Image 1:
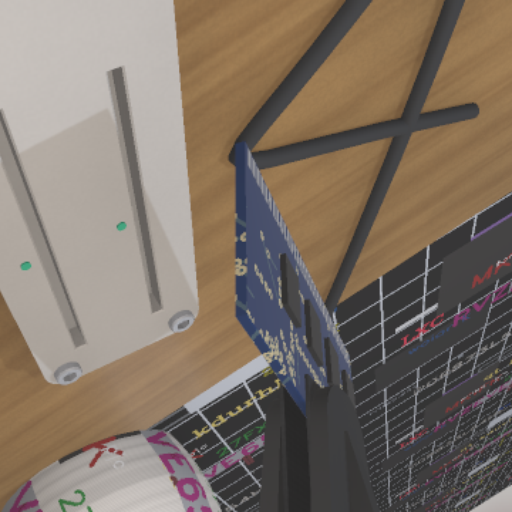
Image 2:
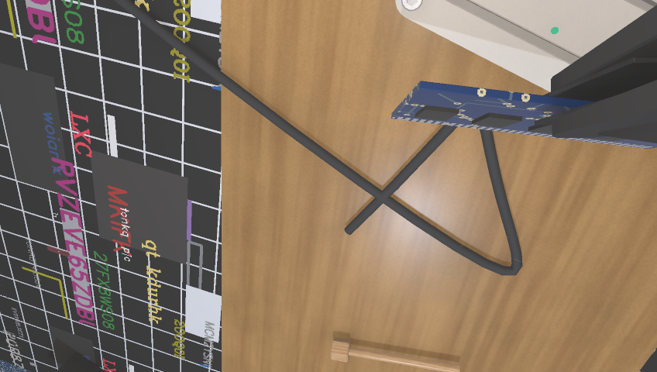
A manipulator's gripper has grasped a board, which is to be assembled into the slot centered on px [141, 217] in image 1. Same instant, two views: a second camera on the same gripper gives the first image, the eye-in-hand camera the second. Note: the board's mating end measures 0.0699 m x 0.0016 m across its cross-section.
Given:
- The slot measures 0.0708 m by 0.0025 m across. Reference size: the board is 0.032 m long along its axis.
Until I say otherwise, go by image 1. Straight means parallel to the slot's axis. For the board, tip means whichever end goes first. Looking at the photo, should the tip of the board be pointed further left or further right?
It should be pointed further left.
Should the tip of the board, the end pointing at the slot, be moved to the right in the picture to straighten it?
No
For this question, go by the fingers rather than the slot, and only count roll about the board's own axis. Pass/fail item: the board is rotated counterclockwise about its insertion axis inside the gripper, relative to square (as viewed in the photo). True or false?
False
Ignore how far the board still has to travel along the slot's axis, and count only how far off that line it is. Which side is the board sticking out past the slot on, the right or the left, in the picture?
right
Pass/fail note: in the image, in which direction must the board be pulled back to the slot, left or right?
Left
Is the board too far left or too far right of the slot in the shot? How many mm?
Right, 20.4 mm
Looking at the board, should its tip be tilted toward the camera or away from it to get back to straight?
toward
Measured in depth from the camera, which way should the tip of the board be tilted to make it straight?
Toward the camera
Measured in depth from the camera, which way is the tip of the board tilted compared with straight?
Away from the camera
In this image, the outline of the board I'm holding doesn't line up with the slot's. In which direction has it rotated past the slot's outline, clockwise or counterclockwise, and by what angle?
Counterclockwise, 21°.
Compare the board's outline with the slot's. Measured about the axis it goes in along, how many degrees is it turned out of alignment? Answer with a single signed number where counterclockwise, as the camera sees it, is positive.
+21 degrees
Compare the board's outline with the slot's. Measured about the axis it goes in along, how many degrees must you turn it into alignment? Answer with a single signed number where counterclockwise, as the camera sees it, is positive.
-21 degrees
